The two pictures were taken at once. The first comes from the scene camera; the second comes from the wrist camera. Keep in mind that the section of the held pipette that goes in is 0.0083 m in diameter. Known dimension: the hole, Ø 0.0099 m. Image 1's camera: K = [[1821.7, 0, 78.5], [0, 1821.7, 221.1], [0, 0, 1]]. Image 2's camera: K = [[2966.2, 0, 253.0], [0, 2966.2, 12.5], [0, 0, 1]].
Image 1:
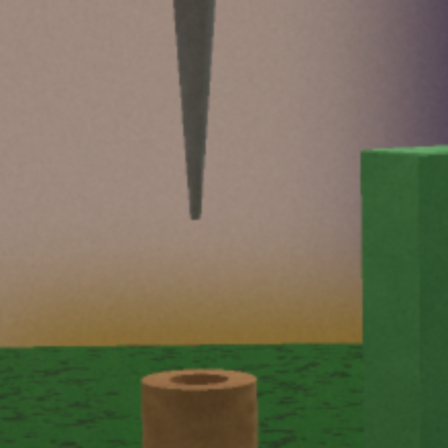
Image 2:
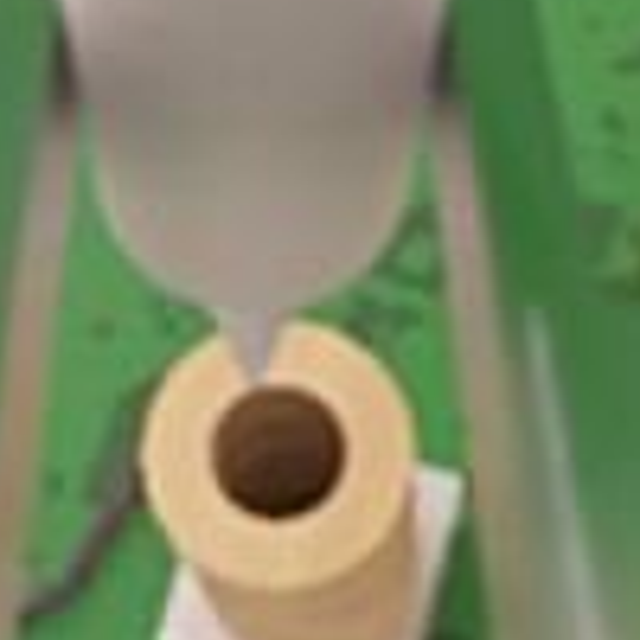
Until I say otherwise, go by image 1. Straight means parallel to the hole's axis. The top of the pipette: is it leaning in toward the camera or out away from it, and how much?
In toward the camera, 4 degrees
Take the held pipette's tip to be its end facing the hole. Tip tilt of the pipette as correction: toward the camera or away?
As correction, the tip should be tilted 4° toward the camera.
